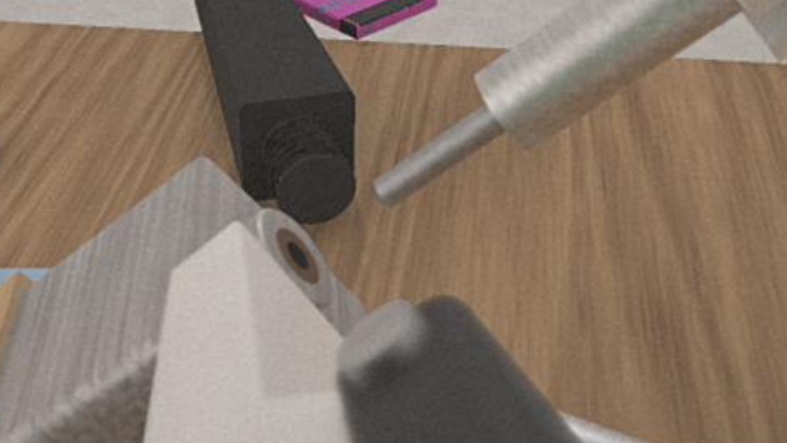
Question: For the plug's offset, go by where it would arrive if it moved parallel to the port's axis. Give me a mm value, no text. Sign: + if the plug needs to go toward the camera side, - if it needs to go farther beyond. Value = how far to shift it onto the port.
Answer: 3.7
